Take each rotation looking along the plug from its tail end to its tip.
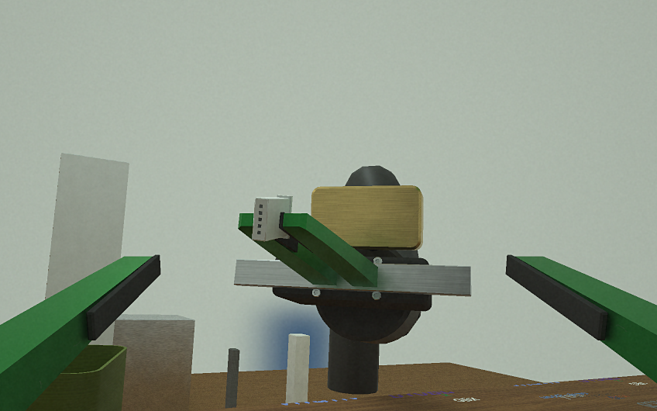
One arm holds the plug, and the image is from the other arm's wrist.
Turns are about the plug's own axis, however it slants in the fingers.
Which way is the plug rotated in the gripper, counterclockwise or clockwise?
counterclockwise
